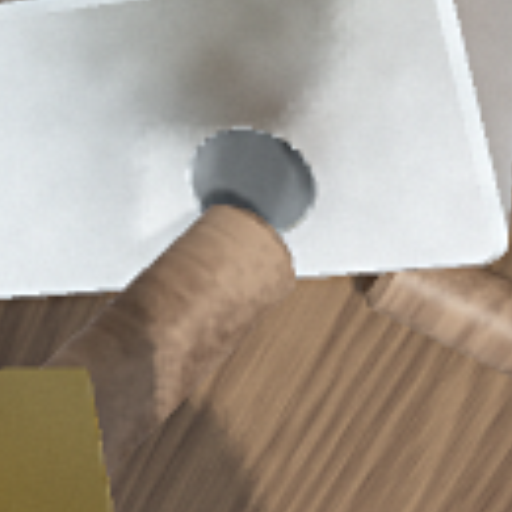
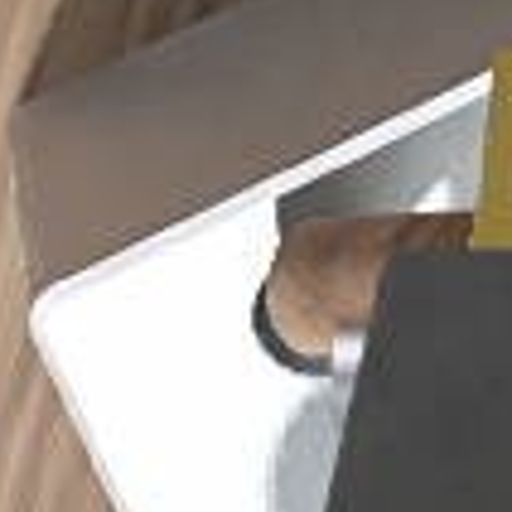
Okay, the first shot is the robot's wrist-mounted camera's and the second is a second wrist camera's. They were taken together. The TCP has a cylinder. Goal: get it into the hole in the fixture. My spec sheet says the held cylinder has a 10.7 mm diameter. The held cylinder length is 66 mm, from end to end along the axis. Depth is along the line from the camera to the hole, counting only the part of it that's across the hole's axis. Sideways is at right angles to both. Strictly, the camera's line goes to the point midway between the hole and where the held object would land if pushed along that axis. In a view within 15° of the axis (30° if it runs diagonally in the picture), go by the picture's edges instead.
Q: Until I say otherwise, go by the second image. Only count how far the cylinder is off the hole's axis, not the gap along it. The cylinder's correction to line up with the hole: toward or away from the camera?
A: Away
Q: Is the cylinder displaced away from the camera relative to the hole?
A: No
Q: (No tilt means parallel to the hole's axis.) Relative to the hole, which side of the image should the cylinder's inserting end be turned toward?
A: Right
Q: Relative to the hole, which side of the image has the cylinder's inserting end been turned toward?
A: Left
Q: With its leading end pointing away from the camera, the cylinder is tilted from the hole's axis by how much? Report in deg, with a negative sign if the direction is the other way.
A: +8
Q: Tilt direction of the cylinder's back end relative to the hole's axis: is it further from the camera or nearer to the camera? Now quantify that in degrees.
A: nearer, 8°
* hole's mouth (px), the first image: (250,183)
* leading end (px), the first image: (259,240)
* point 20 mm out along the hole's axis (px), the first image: (207,319)
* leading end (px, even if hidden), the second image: (308,286)
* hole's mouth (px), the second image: (324,308)
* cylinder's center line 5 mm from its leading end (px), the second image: (347,285)
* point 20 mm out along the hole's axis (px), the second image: (376,427)
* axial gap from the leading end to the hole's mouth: 3.3 mm
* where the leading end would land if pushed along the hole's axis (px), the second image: (301,269)
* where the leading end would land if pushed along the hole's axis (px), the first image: (265,219)
